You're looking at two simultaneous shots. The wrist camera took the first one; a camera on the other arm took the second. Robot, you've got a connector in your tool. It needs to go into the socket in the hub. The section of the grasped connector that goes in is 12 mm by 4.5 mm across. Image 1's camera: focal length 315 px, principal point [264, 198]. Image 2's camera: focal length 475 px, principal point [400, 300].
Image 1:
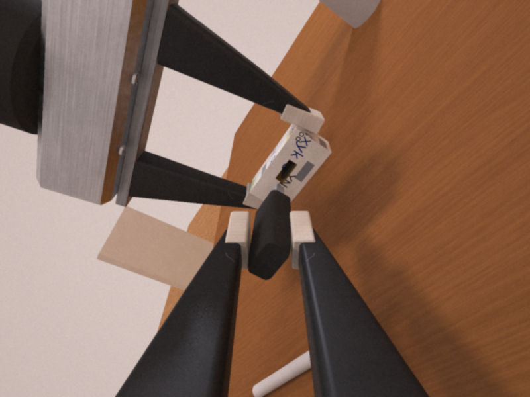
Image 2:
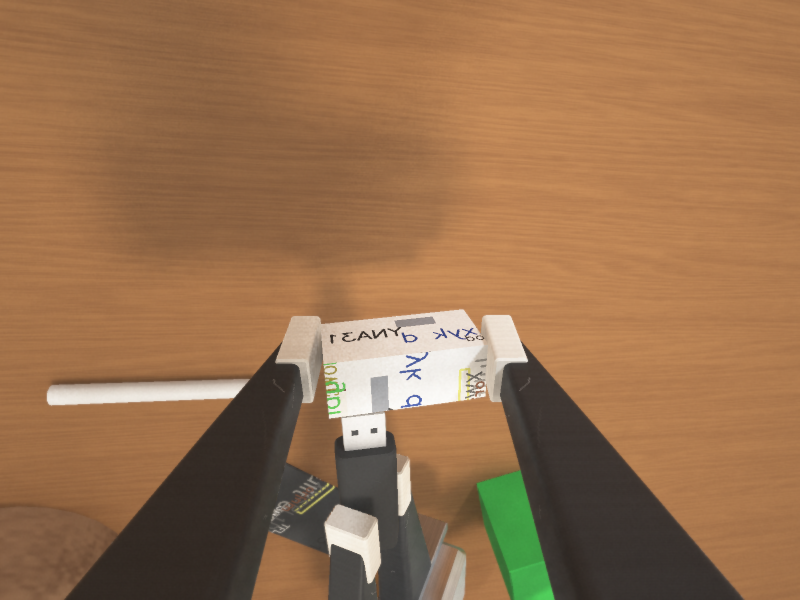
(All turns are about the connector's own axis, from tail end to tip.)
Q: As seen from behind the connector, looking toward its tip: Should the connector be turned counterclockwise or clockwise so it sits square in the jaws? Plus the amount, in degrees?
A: counterclockwise, 32 degrees
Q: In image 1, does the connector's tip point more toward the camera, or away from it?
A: away
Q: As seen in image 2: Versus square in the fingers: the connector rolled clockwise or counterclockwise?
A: counterclockwise
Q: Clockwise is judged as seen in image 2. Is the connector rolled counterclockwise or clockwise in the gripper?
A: counterclockwise
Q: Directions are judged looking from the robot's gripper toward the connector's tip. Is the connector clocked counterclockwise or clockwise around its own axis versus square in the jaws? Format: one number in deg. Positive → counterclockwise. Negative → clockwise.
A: -32
